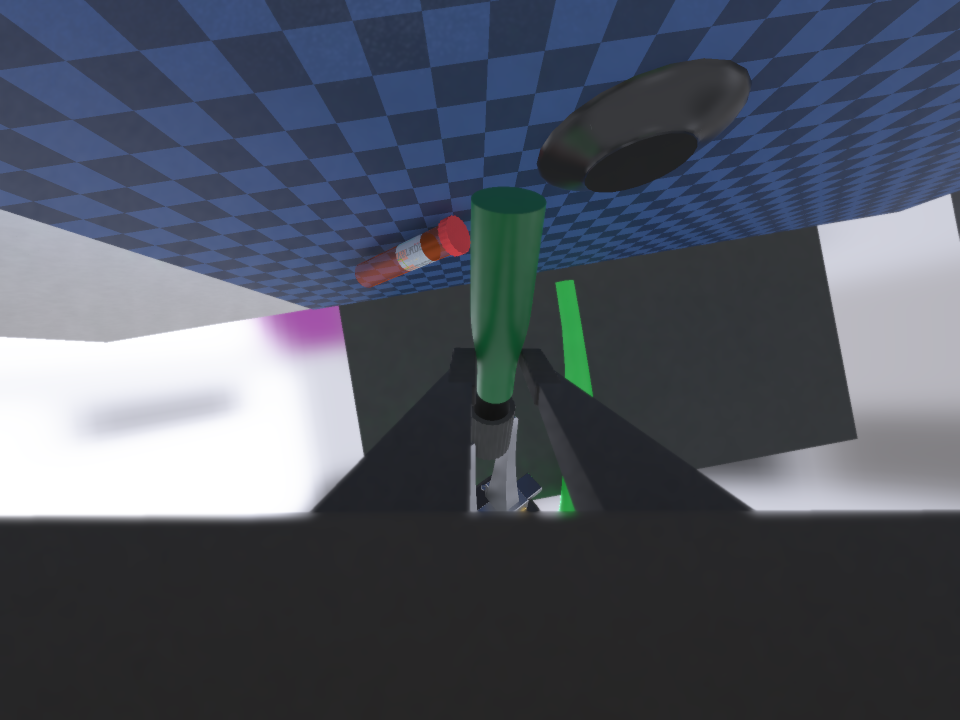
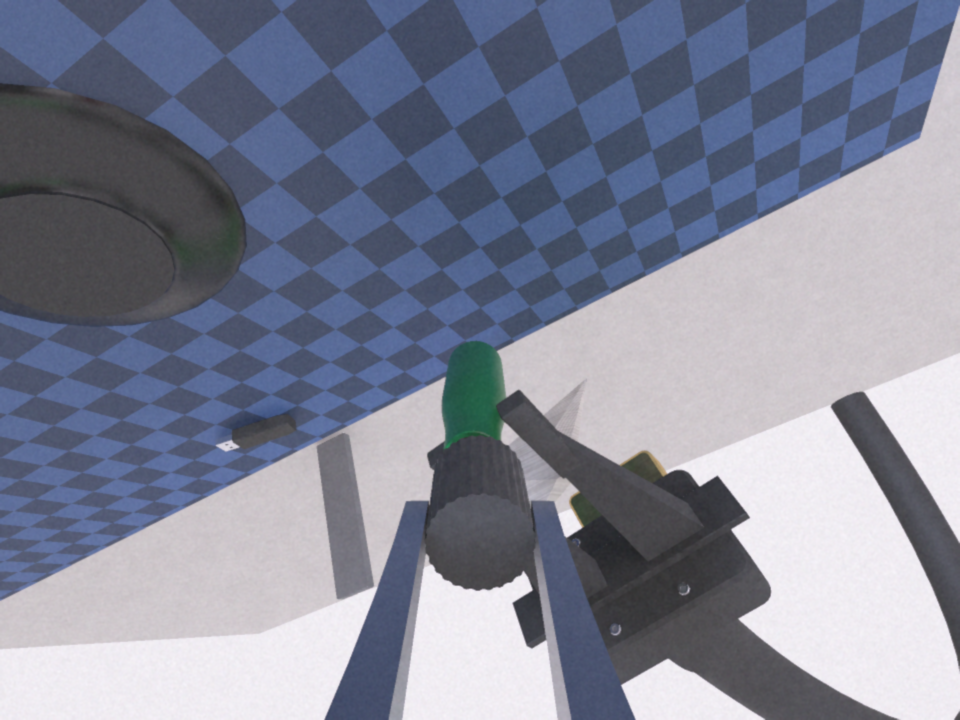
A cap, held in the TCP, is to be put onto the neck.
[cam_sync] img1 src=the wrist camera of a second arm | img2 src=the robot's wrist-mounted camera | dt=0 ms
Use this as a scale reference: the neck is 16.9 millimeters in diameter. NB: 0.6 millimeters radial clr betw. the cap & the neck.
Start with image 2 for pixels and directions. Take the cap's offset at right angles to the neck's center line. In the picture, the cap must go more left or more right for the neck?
More left
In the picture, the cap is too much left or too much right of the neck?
Too much right
